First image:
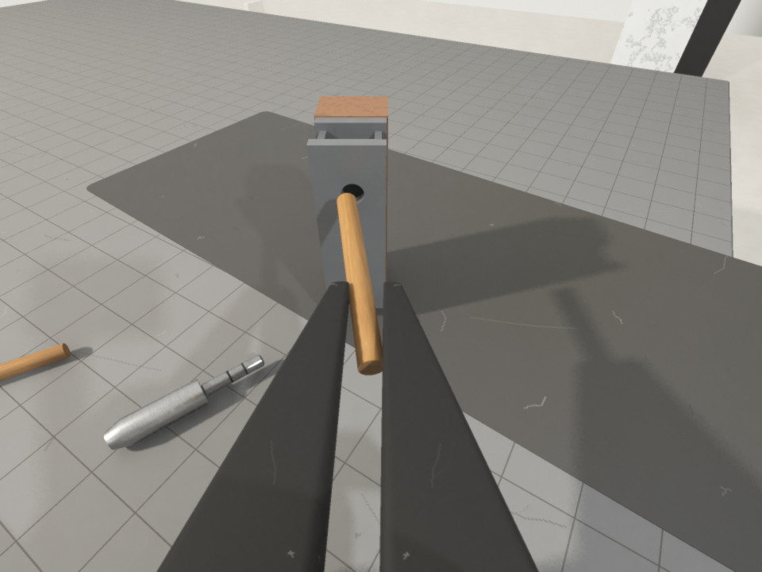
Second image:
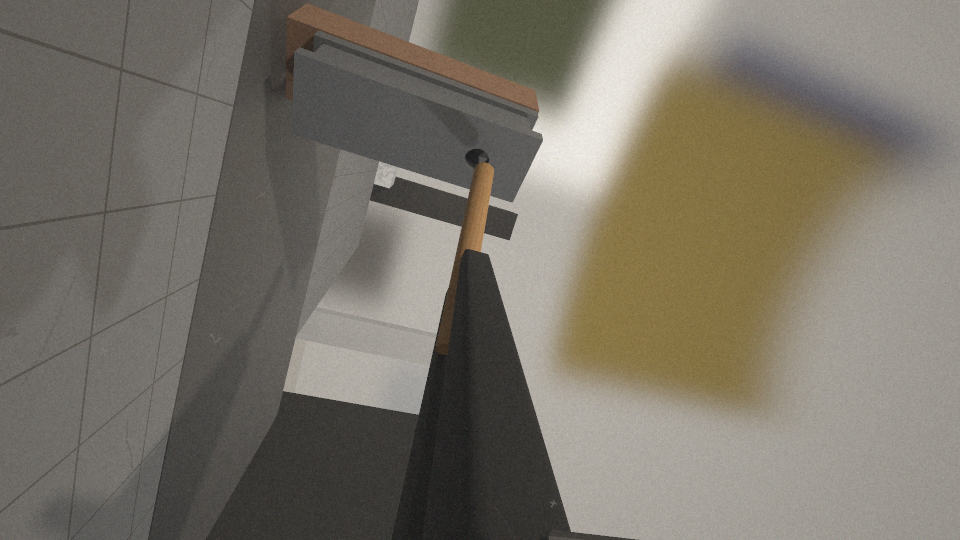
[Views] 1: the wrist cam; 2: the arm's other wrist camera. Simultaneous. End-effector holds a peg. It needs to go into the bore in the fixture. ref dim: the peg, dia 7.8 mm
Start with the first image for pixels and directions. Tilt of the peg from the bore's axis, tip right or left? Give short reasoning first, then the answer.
Tip at (346, 201)
50 mm back along its center line: (360, 294)
If it were straight, that would be at (334, 289)
The difference has a component of 26.7 px right
At about 3.19 px/mm, that's 26.7 / 3.19 = 8.4 mm
Its back end leans asin(8.4 / 50) = 10° that way, so its tip points left
Final answer: Left
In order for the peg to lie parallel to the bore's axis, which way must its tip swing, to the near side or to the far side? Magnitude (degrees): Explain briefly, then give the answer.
If it were straight, the peg would be seen about 33° from end-on
It's seen about 36° from end-on
Its back end leans 36 - 33 = 3° to the far side, so its tip points to the near side
Final answer: Far side, 3°
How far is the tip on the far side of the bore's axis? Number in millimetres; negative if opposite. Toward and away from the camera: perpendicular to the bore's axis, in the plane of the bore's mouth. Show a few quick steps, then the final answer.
The first image: tip at (346, 201), bore at (352, 194)
The second image: tip at (484, 170), bore at (476, 160)
Let g be the gap along the axis, d the offset away from the first image's camera, and s the offset to the right in the first image
s ≈ -2.1 mm
In the first image it looks 3.0 mm out along the axis: 0.53 g + 0.85 d + 0.01 s = 3.0
In the second image it looks 3.8 mm out along the axis: 0.48 g - 0.39 d + 0.79 s = 3.8
Solving: g = 9.5 mm, d = -2.3 mm
Final answer: -2.3
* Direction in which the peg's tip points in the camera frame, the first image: [-0.15, -0.73, 0.67]
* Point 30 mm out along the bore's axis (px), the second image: (474, 202)
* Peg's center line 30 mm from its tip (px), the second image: (473, 226)
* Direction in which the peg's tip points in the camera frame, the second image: [0.12, -0.78, 0.61]
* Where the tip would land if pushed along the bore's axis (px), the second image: (484, 158)
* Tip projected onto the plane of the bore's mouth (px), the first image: (348, 188)
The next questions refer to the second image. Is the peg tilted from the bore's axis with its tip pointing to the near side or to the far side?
Near side
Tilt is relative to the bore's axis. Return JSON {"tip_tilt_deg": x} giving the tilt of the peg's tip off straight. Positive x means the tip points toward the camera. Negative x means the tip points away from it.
{"tip_tilt_deg": 8}
